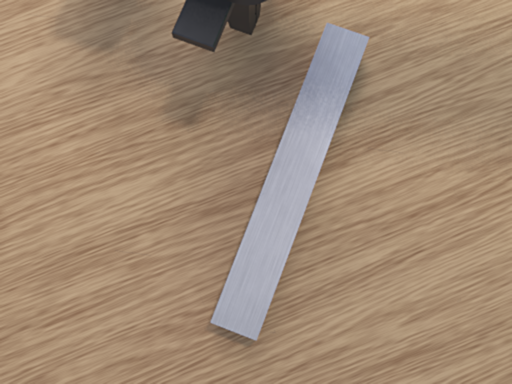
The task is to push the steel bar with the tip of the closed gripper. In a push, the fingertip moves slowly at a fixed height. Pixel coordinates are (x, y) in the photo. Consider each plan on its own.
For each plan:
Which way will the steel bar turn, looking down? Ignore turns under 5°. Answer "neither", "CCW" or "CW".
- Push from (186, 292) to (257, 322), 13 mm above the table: CCW
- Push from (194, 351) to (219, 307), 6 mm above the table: neither
